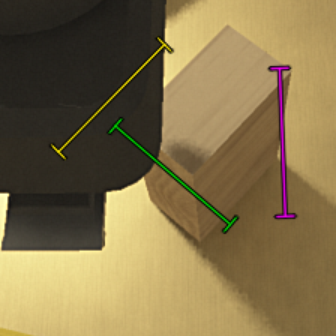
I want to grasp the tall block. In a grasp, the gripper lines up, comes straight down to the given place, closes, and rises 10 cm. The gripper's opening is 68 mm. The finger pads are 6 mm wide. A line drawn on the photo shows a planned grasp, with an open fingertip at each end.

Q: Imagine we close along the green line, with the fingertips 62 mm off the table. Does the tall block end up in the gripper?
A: Yes.
